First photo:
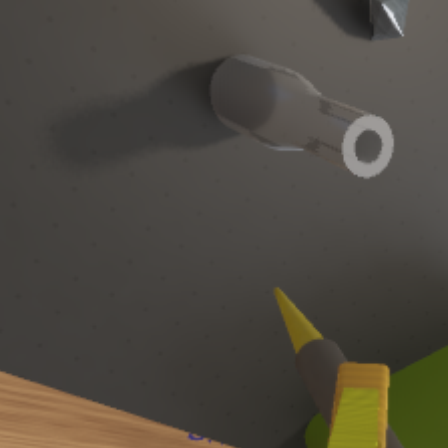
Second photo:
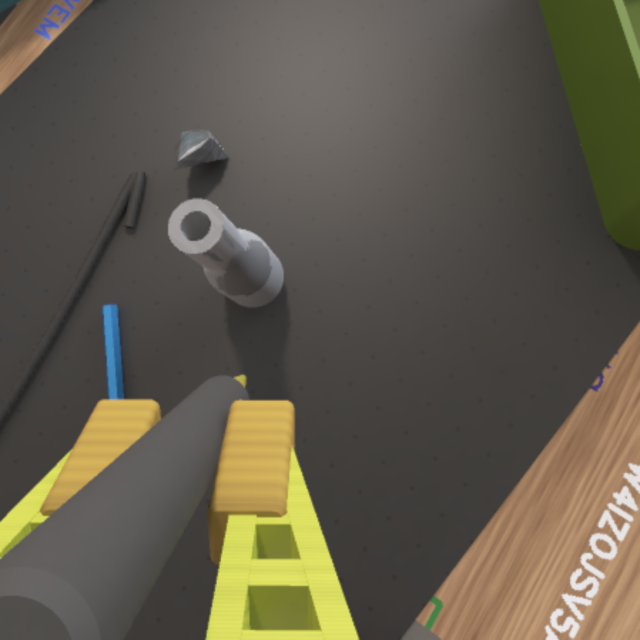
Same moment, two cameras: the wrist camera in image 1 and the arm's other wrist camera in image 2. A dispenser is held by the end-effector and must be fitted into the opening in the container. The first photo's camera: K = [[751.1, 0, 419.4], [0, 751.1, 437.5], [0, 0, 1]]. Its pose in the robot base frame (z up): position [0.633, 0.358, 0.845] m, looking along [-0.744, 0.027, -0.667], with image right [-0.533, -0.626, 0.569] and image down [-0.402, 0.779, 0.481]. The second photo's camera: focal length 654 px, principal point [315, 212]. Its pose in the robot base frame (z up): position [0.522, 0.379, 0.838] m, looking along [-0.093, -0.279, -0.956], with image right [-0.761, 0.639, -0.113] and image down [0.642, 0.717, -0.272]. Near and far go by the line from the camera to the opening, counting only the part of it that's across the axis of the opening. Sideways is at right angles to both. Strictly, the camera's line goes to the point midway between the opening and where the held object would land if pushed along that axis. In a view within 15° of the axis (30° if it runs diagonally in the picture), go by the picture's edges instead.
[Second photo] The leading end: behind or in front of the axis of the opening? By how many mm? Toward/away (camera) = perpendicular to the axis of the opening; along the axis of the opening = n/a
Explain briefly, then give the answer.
The second photo: leading end at [242, 378], opening at [195, 225]
The first photo: leading end at [276, 290], opening at [368, 146]
Let g be the gap along the axis, d the offset away from the second photo's camera, and s the offset downward in the second photo
s ≈ 23.6 mm
In the second photo it looks -27.5 mm out along the axis: 0.38 g + 0.91 d - 0.17 s = -27.5
In the first photo it looks -8.2 mm out along the axis: 0.56 g + 0.05 d - 0.83 s = -8.2
Solving: g = 23.5 mm, d = -35.6 mm
So: 35.6 mm in front

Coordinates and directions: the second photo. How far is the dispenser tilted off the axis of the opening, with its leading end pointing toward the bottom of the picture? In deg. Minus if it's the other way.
-6

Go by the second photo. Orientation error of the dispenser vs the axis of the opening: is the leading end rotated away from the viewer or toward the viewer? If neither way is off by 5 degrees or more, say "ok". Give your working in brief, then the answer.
Leading end at [242, 378]
50 mm back along its center line: [193, 438]
If it were straight, that would be at [157, 367]
The difference has a component of 65.9 px toward the viewer
At about 7.6 px/mm, that's 65.9 / 7.6 = 8.7 mm
Its rear end leans asin(8.7 / 50) = 10° that way, so its leading end points away from the viewer
So: Away

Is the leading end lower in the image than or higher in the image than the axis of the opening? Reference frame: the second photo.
Lower

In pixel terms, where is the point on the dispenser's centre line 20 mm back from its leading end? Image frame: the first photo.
[305, 339]

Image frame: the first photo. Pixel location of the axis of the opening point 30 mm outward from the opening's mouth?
[440, 177]

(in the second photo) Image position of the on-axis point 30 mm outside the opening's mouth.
[154, 190]

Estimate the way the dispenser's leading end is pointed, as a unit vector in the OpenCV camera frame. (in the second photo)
[0.01, 0.10, 0.99]

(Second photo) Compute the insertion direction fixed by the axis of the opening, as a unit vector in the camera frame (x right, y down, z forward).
[0.11, 0.27, 0.96]

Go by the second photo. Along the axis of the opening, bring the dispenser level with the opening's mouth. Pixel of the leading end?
[264, 381]

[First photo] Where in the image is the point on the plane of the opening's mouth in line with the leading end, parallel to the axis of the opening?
[232, 255]

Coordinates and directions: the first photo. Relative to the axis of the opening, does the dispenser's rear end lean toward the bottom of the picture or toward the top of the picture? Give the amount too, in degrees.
11 degrees down

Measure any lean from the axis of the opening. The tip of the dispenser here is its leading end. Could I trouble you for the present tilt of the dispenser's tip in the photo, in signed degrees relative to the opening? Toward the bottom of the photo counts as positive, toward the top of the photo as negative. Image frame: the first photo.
-11°

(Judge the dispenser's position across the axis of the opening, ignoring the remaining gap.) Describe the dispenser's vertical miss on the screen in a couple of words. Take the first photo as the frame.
Too far down

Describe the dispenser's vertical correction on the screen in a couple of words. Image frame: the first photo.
Move it up
